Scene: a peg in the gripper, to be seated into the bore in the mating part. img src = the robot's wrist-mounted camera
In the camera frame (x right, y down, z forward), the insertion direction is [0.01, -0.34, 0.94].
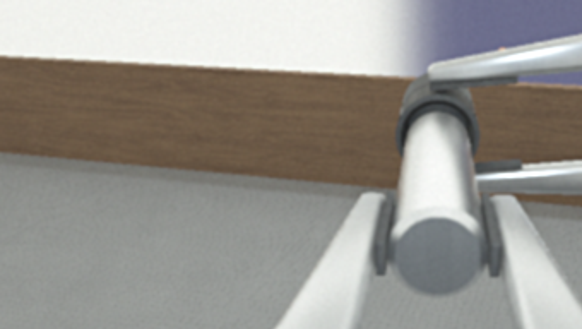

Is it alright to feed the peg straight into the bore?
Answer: Yes. It's lined up and straight, so push it straight in.
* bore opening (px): [437, 136]
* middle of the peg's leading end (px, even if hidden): [437, 141]
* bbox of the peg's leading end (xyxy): [412, 116, 463, 166]
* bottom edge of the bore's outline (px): [437, 166]
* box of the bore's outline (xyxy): [406, 105, 468, 166]
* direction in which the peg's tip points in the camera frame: [0.01, -0.34, 0.94]
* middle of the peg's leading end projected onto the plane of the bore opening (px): [437, 136]
